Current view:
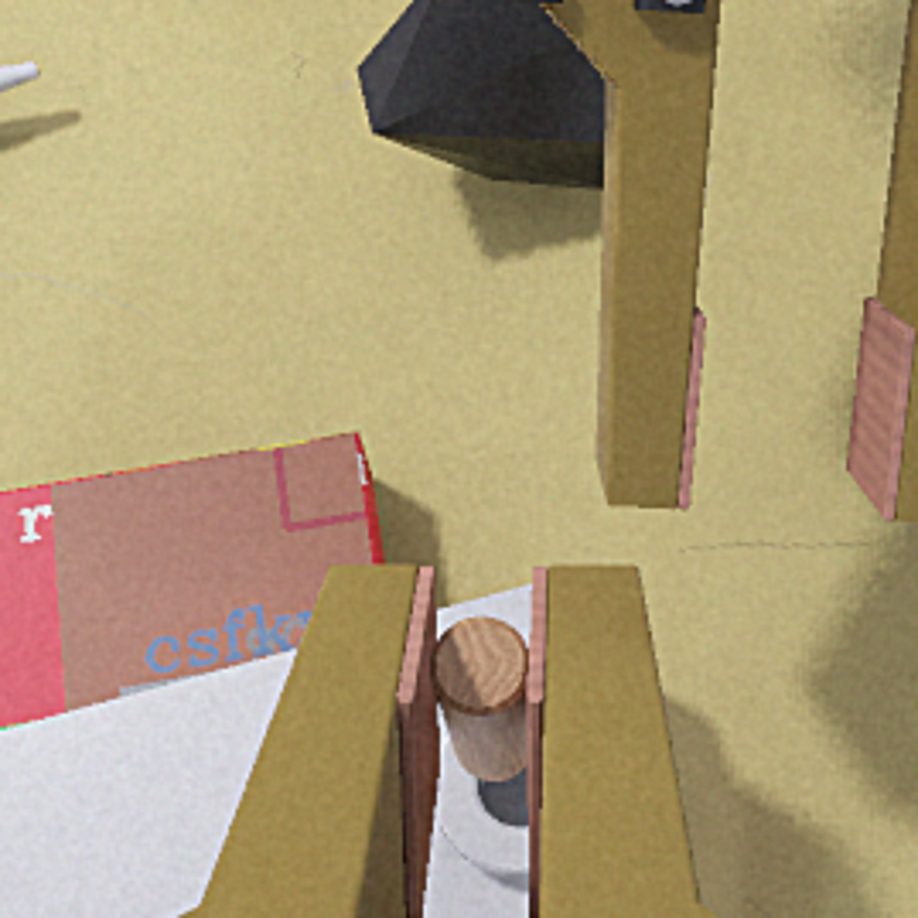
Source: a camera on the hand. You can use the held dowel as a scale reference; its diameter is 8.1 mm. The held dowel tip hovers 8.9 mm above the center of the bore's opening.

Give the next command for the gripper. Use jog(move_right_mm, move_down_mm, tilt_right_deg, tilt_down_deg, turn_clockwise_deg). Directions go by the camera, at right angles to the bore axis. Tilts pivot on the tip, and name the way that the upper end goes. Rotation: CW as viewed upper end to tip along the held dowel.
jog(2.2, 2.5, 0, 0, 0)

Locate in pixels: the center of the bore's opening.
(519, 782)

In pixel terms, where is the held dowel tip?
(494, 739)

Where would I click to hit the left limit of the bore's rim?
(476, 782)

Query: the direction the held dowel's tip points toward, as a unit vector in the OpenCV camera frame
[0.00, 0.39, 0.92]

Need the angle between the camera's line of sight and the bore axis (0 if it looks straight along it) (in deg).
10 degrees

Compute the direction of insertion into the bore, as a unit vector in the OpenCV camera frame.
[0.00, 0.39, 0.92]

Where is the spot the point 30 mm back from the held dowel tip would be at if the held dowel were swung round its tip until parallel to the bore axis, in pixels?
(480, 665)

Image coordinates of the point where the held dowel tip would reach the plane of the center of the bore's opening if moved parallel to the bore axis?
(498, 757)
